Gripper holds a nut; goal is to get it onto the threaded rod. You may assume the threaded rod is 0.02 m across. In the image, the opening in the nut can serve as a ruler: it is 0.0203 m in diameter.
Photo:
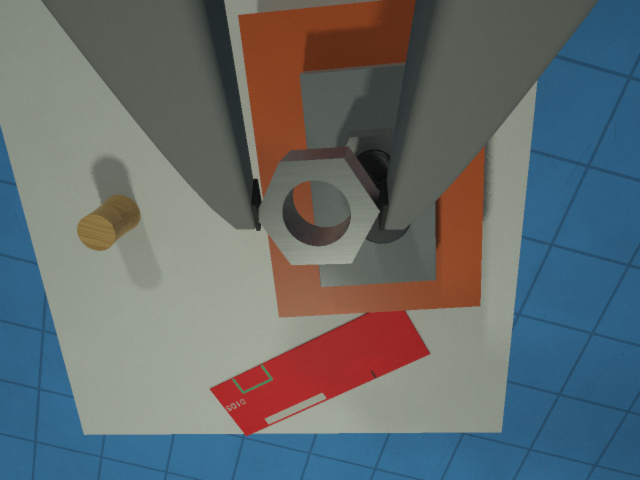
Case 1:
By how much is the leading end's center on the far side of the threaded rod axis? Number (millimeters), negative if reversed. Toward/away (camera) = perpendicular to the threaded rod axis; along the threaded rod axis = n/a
-8.5
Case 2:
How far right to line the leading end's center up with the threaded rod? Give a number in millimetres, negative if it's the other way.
18.8
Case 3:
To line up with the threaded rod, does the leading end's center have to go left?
No
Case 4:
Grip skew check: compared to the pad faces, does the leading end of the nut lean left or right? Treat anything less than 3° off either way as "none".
Right
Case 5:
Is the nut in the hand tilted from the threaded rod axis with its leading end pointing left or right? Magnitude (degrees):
5° right
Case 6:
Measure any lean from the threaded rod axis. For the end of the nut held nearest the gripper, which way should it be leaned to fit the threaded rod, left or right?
right
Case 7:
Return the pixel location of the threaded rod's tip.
(383, 217)
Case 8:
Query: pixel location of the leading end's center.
(324, 197)
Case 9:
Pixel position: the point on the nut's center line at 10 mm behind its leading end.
(319, 206)
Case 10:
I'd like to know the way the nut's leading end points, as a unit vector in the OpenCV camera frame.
[0.14, -0.36, 0.92]
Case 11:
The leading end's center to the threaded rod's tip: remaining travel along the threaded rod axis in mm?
1.9 mm
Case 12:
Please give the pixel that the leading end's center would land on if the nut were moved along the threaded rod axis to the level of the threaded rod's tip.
(324, 195)
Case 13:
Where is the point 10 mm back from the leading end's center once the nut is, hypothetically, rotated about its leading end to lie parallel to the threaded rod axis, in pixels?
(322, 207)
